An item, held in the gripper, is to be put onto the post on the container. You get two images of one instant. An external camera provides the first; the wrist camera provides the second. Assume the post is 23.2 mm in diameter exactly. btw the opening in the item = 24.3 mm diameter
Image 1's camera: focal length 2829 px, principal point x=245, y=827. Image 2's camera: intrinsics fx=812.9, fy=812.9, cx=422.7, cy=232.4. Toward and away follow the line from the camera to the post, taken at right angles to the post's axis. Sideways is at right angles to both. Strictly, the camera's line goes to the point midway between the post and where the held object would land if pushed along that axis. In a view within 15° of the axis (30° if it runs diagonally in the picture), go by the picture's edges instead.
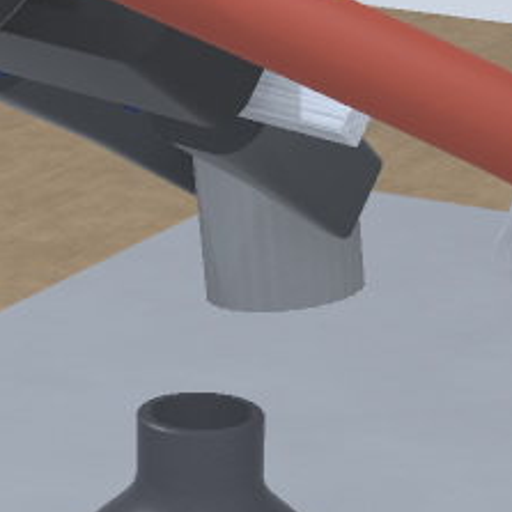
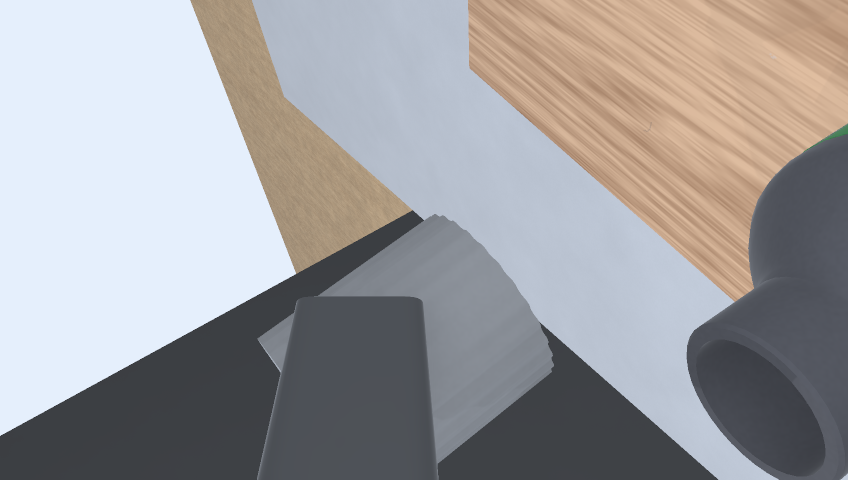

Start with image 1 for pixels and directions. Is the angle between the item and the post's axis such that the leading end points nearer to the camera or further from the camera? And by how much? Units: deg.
nearer, 2 deg
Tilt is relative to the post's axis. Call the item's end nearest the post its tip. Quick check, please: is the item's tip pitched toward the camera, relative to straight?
Yes
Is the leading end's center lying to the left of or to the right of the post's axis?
right
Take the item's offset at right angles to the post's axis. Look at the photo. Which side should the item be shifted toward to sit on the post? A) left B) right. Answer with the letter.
A
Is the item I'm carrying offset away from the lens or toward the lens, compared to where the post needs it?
It's offset away from the lens.
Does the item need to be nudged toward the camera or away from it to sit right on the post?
Toward it
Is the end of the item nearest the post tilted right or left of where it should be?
right
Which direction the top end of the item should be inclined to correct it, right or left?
It should be inclined to the right.
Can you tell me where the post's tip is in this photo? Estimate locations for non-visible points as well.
x=201, y=412
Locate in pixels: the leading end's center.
x=285, y=290
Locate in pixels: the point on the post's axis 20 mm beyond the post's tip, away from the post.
x=203, y=304
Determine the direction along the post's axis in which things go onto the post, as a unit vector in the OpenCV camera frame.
[-0.03, 0.89, 0.46]
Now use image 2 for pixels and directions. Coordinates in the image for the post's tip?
x=756, y=407
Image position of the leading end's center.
x=487, y=295
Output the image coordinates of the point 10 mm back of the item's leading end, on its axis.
x=436, y=333
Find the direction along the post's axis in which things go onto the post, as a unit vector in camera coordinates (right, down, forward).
[0.83, -0.46, 0.31]
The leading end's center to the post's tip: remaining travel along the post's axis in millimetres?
12 mm
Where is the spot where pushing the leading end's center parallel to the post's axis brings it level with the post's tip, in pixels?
x=546, y=259
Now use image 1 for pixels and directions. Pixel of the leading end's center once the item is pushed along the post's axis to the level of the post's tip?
x=283, y=349
